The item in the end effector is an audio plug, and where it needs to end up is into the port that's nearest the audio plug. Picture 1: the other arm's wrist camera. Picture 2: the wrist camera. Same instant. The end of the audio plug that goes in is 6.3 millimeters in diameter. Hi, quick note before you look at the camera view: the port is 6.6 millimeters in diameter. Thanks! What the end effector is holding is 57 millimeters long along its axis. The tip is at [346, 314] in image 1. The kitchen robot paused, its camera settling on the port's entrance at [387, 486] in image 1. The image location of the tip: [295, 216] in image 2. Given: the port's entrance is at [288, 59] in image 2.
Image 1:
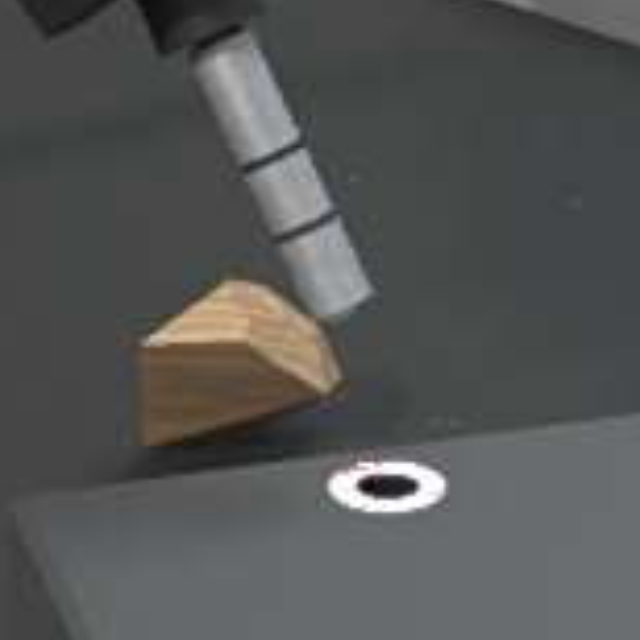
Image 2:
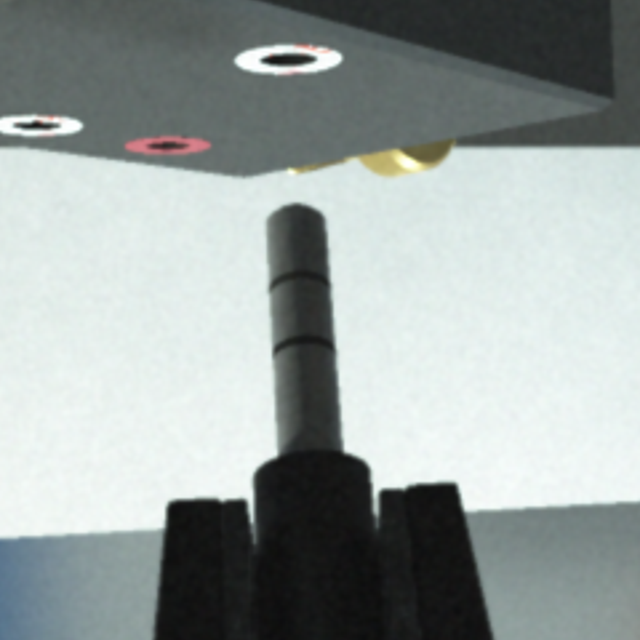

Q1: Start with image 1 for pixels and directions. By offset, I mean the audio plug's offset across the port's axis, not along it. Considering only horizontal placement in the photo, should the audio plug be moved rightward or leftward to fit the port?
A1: It should be moved rightward.
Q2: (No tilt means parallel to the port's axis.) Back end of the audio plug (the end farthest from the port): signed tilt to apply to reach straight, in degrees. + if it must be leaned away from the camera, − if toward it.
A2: -13.7°
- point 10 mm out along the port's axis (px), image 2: [292, 152]
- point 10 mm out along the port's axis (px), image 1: [389, 392]
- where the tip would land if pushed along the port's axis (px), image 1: [345, 477]
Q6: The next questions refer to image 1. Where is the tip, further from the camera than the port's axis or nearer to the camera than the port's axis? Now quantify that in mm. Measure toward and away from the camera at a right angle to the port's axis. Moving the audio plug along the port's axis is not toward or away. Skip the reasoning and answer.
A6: further, 1.9 mm
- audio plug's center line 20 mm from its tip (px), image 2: [306, 383]
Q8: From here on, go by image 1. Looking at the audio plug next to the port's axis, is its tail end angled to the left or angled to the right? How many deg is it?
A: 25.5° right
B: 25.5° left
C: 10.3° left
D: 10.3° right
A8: B
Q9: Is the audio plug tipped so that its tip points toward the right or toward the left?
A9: Its tip points toward the right.
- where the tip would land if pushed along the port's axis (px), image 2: [288, 48]
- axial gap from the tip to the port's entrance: 17.4 mm
